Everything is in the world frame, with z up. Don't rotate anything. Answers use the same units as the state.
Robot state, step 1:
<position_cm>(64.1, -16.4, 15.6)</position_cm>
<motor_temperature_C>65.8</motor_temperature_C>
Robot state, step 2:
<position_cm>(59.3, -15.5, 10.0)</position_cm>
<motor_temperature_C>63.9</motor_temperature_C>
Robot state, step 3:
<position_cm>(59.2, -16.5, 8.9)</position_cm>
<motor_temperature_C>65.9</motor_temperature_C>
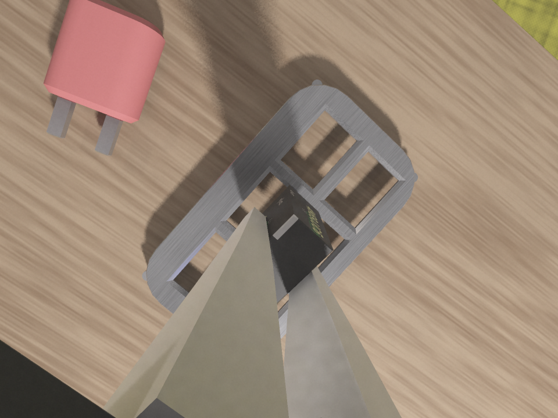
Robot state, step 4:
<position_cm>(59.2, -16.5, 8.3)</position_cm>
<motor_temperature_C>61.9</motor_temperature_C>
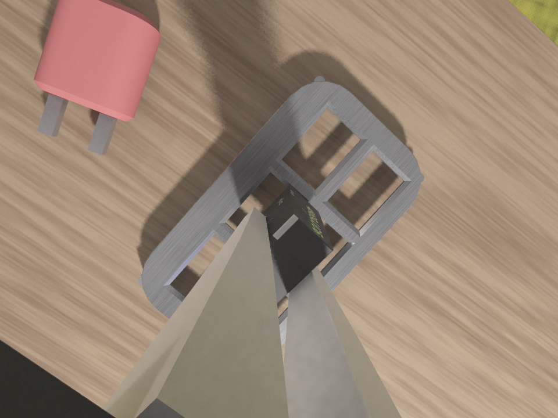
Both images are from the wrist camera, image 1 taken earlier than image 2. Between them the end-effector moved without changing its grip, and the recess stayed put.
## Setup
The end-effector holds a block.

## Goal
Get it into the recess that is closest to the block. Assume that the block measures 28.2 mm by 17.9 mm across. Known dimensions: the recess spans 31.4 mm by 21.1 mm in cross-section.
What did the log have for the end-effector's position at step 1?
(64.1, -16.4, 15.6)
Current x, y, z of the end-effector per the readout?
(59.2, -16.5, 8.3)
